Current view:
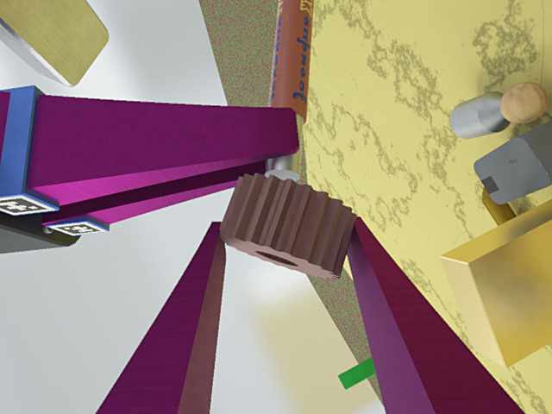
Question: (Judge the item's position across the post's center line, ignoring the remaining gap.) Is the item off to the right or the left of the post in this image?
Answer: The right
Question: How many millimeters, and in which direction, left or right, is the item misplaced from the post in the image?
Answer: 5 mm, right
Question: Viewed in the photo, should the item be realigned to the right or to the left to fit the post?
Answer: Left
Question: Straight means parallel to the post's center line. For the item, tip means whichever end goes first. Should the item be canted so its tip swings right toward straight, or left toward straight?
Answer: Left
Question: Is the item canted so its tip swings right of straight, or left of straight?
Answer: Right
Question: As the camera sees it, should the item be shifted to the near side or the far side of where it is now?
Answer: the far side
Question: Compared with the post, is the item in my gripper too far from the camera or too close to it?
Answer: It's too close to the camera.
